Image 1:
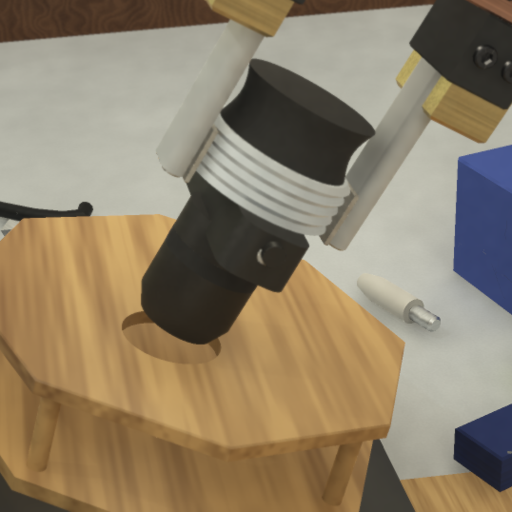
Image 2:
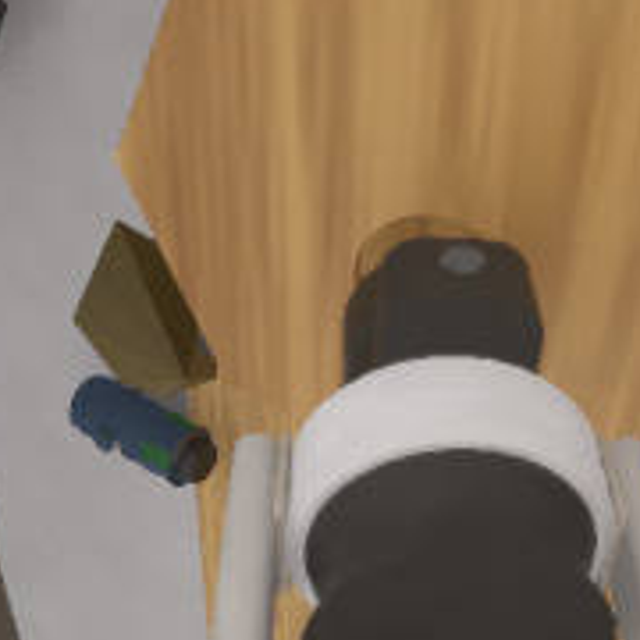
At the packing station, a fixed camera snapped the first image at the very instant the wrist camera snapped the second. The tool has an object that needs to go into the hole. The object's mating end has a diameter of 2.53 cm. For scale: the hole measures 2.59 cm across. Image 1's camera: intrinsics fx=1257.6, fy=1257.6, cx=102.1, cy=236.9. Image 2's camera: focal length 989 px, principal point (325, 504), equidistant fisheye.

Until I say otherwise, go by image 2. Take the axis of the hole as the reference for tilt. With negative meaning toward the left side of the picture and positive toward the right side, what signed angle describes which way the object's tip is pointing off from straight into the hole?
-15°

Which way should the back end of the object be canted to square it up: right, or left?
It should be canted left.
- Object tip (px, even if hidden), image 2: (425, 304)

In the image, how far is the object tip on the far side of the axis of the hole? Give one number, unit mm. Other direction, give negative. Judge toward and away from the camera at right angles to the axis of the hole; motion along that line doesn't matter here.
0

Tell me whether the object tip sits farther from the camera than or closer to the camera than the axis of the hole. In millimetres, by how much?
0 mm
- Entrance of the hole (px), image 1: (171, 336)

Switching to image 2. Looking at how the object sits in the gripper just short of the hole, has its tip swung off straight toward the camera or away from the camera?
Its tip has swung 4° away from the camera.
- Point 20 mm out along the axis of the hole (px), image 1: (189, 267)
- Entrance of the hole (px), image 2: (432, 287)
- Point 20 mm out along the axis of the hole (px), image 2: (402, 359)
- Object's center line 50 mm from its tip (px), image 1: (277, 153)
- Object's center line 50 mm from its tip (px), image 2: (450, 544)
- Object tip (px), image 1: (175, 319)
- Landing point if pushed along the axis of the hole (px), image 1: (171, 336)
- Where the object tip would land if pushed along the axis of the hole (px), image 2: (432, 288)
